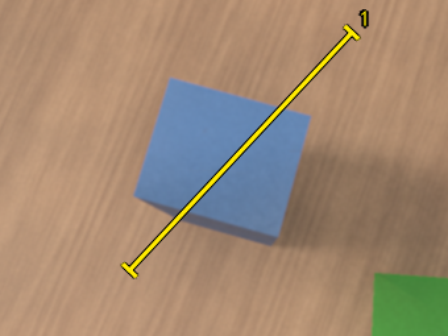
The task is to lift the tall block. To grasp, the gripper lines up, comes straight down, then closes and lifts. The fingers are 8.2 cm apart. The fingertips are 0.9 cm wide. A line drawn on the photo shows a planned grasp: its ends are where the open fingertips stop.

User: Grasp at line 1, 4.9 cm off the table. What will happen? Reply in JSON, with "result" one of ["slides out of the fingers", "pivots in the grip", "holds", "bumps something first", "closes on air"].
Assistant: {"result": "holds"}
